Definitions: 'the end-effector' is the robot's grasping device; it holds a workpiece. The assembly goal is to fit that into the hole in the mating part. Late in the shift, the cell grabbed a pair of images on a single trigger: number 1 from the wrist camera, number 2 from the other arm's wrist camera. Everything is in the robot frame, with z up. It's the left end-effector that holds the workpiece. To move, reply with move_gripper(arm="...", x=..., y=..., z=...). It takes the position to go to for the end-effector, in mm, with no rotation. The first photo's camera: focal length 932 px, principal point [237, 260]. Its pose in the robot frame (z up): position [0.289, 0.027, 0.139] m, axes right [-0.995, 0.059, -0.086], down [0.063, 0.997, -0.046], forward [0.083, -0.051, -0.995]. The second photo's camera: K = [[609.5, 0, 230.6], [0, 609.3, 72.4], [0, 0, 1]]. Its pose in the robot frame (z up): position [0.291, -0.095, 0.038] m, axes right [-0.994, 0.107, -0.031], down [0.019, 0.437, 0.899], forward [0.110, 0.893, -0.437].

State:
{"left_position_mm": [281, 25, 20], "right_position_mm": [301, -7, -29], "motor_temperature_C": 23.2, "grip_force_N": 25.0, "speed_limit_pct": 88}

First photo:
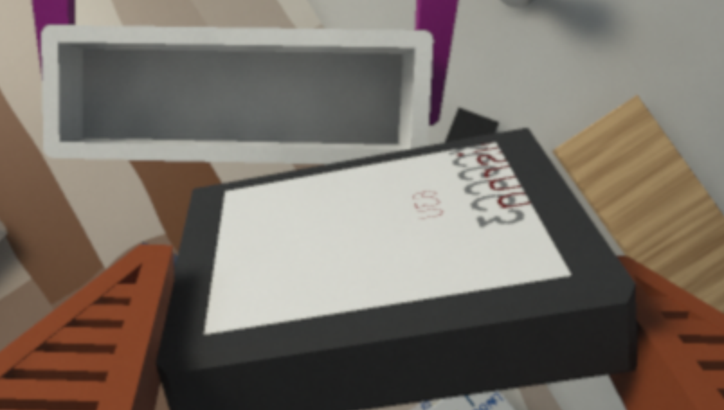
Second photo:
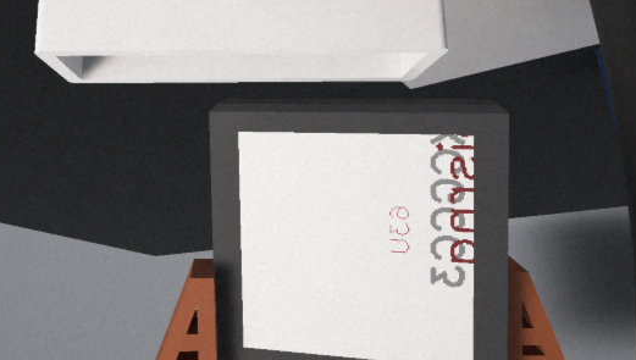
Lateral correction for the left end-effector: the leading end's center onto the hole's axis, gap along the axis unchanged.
move_gripper(arm="left", x=300, y=10, z=24)

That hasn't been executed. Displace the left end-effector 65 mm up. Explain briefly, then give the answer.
Now at [281, 25, 20]
Move by [0, 0, 65]
x: 281 + 0 = 281
y: 25 + 0 = 25
z: 20 + 65 = 85
Answer: move_gripper(arm="left", x=281, y=25, z=85)
